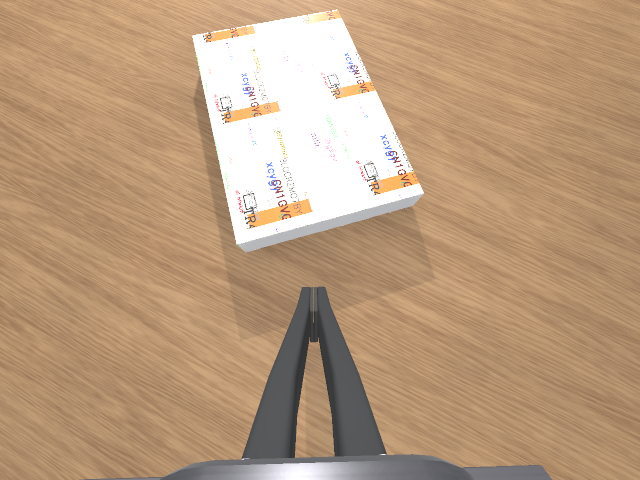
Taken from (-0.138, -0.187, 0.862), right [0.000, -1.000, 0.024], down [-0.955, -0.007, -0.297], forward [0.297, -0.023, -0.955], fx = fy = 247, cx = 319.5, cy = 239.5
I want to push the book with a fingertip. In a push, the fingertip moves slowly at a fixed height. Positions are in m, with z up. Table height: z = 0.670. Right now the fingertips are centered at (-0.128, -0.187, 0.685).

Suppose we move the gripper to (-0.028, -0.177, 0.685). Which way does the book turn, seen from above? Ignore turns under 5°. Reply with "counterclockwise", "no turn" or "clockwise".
no turn

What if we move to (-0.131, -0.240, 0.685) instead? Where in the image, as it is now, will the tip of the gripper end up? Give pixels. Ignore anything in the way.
(390, 305)
